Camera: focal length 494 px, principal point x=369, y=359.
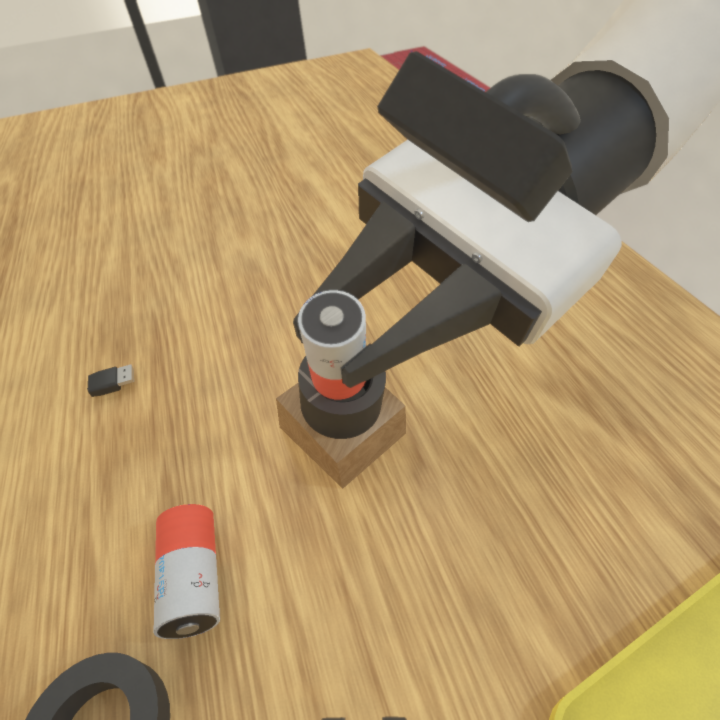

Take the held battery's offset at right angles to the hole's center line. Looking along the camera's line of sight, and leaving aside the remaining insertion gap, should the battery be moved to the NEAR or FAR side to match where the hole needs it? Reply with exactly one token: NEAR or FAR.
FAR
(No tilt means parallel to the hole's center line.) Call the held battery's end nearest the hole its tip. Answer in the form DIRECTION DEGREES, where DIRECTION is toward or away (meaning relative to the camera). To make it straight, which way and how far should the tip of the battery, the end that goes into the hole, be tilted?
toward 7
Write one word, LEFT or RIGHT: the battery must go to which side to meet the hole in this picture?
RIGHT
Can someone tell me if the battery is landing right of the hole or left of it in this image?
It's landing left of it.
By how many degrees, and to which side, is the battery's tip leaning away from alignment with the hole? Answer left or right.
4 degrees, right
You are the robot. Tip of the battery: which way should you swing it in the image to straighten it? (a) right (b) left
b
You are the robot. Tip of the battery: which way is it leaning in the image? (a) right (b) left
a
